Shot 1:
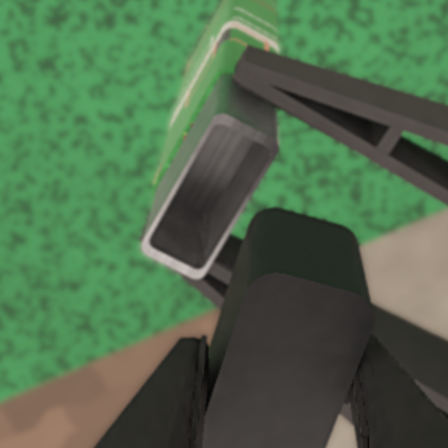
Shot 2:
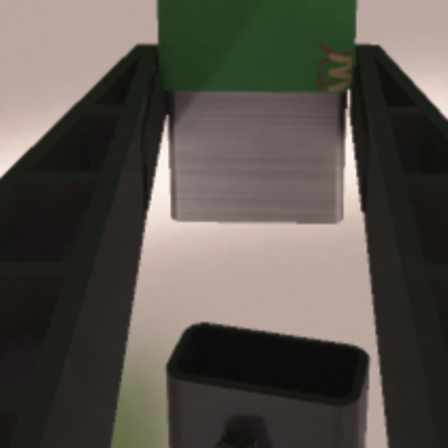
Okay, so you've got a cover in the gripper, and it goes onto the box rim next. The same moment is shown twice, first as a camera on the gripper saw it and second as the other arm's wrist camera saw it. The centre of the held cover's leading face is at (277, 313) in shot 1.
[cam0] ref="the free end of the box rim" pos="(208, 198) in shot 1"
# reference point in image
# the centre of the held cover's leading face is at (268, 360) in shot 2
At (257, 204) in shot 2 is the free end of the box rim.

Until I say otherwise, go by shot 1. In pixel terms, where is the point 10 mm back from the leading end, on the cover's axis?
(278, 351)
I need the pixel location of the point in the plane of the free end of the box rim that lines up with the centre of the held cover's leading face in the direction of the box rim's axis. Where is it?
(275, 246)
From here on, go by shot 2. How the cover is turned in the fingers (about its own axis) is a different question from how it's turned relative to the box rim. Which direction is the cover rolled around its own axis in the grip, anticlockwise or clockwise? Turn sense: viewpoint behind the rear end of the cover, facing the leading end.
Clockwise
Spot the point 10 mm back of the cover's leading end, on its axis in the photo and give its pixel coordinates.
(268, 408)
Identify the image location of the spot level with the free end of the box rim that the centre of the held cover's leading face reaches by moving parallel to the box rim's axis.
(268, 248)
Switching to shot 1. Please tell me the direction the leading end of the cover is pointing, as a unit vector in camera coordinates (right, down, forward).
[0.02, -0.33, 0.94]
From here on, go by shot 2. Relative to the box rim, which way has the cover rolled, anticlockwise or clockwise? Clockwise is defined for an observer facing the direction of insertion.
Anticlockwise
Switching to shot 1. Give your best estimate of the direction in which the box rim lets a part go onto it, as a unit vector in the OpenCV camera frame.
[0.02, -0.33, 0.94]
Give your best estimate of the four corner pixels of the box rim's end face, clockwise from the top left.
(217, 109), (283, 144), (200, 282), (137, 250)
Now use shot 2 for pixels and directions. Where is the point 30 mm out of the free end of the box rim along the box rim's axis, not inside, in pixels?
(257, 347)
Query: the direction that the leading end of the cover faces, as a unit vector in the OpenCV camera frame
[0.00, -0.90, -0.43]
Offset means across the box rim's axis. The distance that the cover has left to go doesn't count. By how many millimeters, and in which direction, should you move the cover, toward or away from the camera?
13.9 mm away from the camera
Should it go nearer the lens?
No
